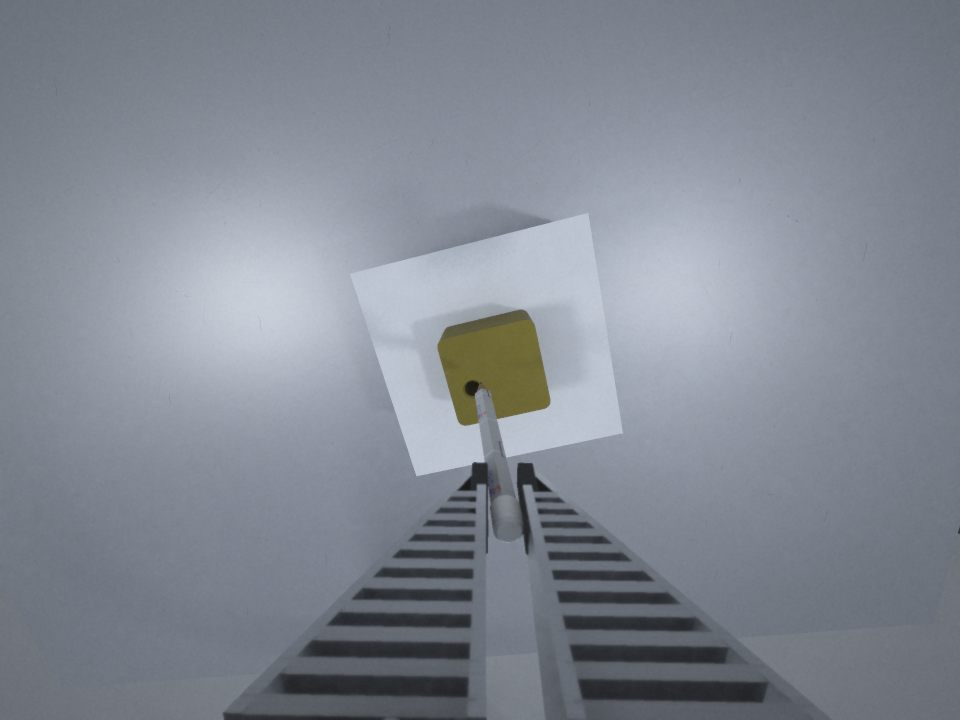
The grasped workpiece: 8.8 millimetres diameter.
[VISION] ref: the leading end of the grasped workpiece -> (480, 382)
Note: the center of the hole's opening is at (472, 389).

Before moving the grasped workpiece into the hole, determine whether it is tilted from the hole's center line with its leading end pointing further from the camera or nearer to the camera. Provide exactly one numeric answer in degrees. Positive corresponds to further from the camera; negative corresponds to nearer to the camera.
-2

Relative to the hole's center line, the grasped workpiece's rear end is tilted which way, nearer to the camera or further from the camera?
further

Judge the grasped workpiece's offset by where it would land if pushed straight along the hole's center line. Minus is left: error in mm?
4 mm

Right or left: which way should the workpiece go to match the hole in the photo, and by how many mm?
Left, 4 mm

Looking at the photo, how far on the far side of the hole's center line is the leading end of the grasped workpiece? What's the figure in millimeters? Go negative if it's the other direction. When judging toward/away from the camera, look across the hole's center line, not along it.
-12

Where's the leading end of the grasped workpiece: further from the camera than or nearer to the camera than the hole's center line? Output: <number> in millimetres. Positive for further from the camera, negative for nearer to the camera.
-12
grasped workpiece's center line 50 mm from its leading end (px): (489, 427)
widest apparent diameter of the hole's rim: 16 px
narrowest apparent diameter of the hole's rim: 15 px
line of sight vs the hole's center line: 21°
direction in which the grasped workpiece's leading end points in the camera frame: [-0.07, -0.32, 0.95]
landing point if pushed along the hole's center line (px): (481, 370)
